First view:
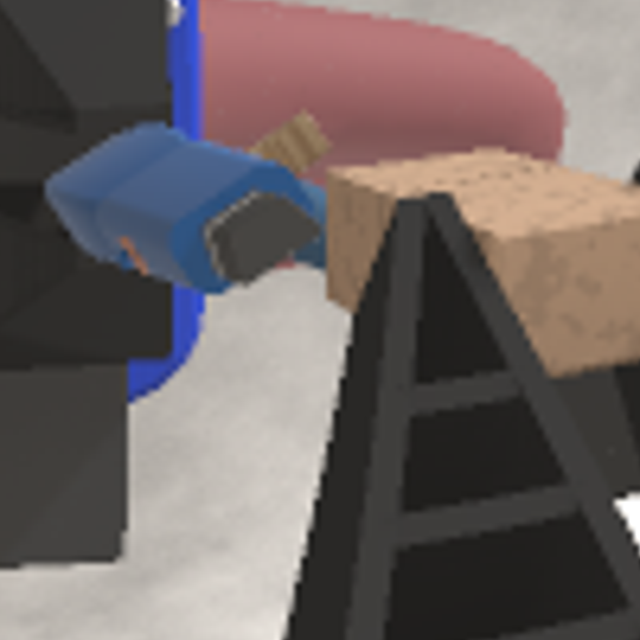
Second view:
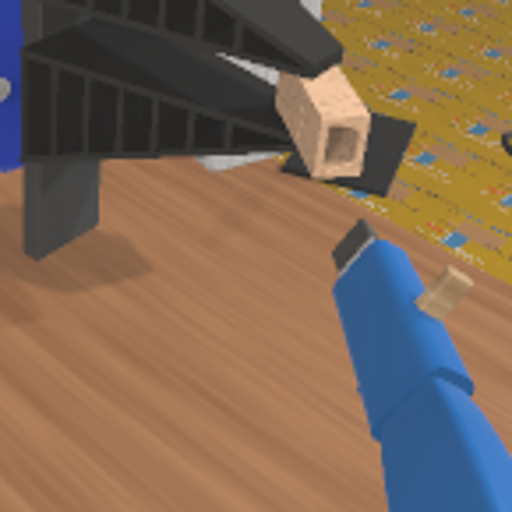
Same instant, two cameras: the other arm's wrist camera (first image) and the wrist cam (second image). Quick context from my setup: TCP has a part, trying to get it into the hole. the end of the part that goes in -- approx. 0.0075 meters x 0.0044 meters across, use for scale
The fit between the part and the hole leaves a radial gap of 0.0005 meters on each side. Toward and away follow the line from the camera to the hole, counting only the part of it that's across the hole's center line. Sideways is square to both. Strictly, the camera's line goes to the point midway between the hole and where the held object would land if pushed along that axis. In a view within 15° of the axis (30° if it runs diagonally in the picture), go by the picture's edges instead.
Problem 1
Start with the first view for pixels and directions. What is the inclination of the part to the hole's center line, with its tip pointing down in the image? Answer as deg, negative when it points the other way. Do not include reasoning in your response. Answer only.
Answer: -3

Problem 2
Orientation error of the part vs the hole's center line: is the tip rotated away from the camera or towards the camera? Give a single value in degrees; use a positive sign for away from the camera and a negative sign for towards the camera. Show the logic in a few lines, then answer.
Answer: Tip at (270, 237)
50 mm back along its center line: (141, 195)
If it were straight, that would be at (118, 154)
The difference has a component of 39.2 px away from the camera
At about 9.52 px/mm, that's 39.2 / 9.52 = 4.1 mm
Its tail end leans asin(4.1 / 50) = 5° that way, so its tip points towards the camera
Answer: -5

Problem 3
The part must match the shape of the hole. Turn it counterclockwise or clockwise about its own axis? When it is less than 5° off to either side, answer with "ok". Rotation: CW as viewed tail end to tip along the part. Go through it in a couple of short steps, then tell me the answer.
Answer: Across its tip, its midline runs from (229, 266) to (310, 208)
Matched to the hole, that would run from (222, 242) to (318, 232)
So it's rolled about 31° clockwise
Answer: Counterclockwise
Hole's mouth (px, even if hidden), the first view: (412, 224)
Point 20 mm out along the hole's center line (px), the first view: (312, 183)
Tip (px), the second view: (356, 241)
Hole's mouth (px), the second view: (341, 147)
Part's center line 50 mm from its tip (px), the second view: (451, 489)
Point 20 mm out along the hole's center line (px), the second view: (381, 217)
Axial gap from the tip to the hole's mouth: 22.0 mm
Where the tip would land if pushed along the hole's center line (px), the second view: (315, 162)
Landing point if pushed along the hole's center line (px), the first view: (374, 292)
